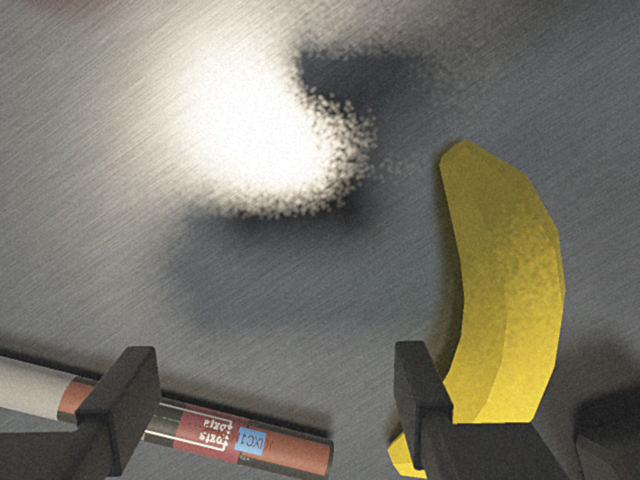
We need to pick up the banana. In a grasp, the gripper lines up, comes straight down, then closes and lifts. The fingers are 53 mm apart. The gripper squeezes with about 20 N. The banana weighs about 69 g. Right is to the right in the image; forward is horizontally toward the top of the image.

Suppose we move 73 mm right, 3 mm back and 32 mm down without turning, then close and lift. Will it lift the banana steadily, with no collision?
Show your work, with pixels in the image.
Open fingertips: [441, 321] and [619, 317]
Their height above the table: 31 mm
Way in: clear.
Between the pads: nothing. They close 2 mm short of it.
Answer: No.
